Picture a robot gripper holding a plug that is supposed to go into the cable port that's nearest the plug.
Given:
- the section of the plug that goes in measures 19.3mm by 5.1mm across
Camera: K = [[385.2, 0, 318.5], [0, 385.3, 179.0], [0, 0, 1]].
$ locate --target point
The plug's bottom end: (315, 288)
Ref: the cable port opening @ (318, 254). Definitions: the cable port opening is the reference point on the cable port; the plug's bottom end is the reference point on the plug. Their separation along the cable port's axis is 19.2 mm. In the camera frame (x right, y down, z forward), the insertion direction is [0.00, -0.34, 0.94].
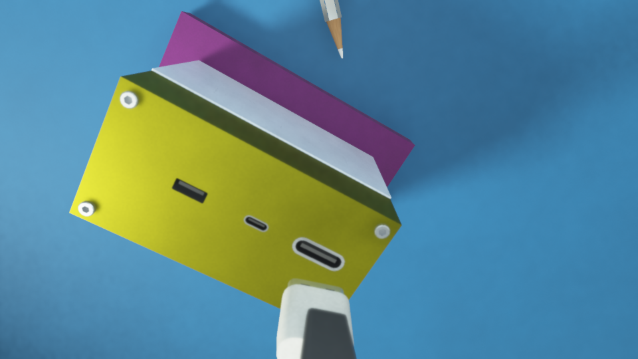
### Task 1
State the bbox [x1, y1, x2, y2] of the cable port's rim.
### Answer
[295, 240, 341, 268]
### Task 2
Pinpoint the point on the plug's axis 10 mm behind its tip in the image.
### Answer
(315, 307)
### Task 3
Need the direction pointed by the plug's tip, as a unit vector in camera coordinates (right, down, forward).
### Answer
[0.00, -0.34, 0.94]
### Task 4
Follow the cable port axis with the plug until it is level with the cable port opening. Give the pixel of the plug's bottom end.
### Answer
(316, 258)
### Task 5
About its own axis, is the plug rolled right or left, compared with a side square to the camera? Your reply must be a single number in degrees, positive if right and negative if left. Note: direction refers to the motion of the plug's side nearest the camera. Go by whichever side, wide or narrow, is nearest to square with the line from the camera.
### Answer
13
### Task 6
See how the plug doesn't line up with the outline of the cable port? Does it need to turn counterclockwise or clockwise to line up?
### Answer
clockwise
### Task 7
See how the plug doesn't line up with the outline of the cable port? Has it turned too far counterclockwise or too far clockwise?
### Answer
counterclockwise
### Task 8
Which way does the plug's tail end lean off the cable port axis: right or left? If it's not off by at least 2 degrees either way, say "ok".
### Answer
ok
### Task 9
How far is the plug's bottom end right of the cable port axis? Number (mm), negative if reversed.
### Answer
-0.9
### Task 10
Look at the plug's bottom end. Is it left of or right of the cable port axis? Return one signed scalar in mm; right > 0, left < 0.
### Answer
-0.9
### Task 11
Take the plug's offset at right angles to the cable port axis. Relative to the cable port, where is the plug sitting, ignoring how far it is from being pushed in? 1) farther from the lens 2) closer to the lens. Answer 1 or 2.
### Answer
1
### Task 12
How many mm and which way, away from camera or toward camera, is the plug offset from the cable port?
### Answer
1.8 mm away from the camera.
